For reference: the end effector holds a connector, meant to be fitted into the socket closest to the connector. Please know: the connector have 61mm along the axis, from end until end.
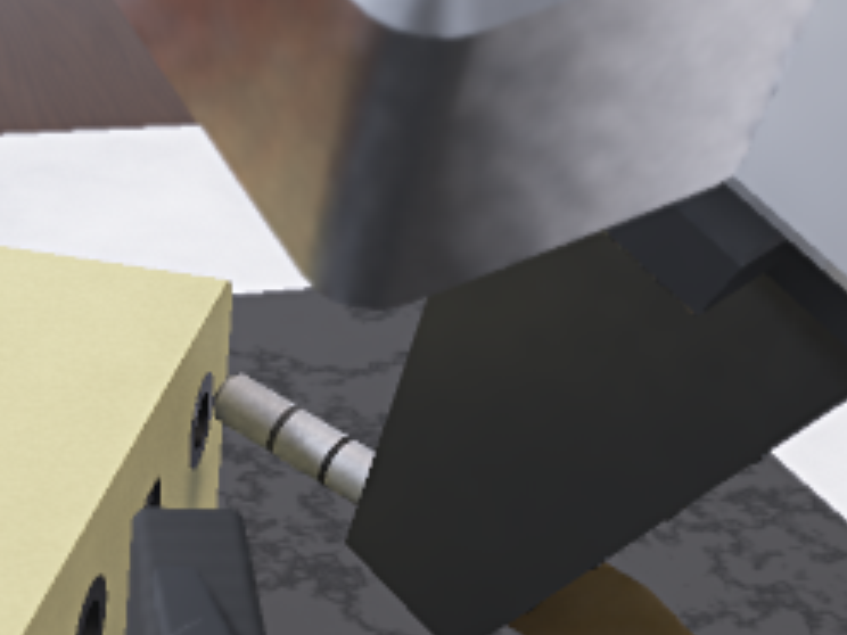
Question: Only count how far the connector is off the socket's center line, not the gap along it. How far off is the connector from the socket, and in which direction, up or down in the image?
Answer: 3.7 mm up
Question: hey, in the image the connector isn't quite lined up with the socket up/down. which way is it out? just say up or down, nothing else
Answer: up
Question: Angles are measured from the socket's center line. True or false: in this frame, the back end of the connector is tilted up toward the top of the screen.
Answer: False
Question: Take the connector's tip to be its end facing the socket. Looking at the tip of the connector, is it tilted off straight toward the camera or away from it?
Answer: Away
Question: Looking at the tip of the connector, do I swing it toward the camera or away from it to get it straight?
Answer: Toward
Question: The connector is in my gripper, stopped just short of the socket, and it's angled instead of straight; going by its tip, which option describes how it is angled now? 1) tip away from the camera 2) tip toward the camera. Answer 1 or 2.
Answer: 1
